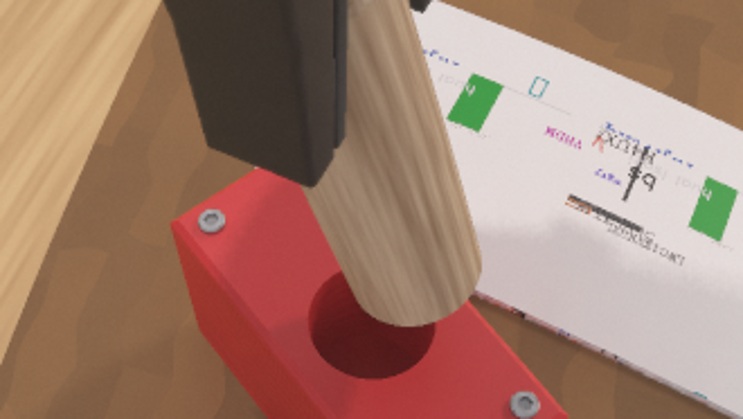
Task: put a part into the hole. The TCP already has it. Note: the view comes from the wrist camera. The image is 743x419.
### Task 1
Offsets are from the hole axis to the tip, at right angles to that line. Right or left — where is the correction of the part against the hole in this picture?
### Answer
Left
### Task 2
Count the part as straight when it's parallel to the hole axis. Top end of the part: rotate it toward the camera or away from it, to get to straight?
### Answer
Toward
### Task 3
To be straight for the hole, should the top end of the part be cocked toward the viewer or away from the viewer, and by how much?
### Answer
Toward the viewer, 3°
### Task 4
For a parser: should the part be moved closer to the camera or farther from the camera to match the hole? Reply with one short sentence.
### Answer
It should be moved closer to the camera.
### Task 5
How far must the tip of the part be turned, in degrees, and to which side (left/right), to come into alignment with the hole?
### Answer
16 degrees, left
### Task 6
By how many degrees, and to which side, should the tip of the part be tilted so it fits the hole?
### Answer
16° to the left
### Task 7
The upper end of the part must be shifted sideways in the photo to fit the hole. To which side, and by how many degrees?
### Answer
Right, 16°
